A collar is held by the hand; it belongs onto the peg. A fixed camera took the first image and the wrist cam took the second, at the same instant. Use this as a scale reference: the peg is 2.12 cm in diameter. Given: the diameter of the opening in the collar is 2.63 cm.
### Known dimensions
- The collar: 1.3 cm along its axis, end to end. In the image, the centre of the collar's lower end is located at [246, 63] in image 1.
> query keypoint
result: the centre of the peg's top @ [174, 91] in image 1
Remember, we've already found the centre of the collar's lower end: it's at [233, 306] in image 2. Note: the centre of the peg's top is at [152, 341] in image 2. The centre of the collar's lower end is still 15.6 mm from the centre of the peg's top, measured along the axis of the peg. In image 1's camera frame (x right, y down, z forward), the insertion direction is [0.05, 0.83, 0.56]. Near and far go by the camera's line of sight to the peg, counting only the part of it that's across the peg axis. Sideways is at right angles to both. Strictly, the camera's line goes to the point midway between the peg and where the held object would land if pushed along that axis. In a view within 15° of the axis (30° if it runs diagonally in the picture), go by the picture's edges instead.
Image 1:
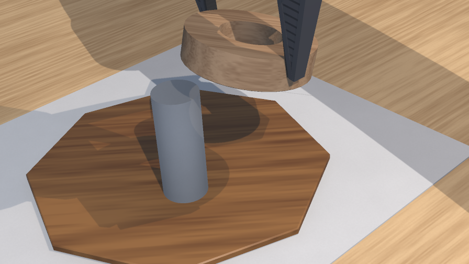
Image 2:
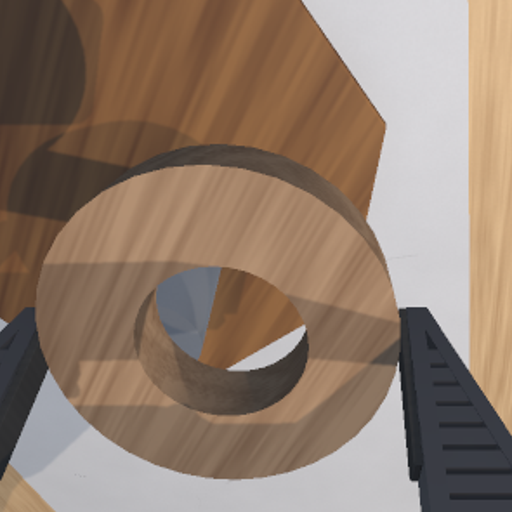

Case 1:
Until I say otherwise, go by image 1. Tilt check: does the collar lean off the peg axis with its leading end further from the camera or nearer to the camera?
nearer
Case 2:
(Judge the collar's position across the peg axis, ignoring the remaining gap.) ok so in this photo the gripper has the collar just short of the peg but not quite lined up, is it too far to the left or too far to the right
too far to the right
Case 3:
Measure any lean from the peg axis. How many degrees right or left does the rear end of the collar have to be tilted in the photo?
12° left.
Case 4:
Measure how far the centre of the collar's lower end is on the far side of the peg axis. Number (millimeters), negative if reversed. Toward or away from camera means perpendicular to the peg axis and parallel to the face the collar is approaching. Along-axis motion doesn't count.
-8.3
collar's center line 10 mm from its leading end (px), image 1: [250, 40]
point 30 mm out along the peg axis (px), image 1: [167, 28]
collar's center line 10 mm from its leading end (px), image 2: [225, 335]
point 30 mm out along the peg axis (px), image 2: [114, 455]
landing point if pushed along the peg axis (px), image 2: [244, 254]
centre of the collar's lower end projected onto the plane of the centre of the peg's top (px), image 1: [247, 96]
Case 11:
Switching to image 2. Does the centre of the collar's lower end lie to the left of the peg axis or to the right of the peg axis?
right
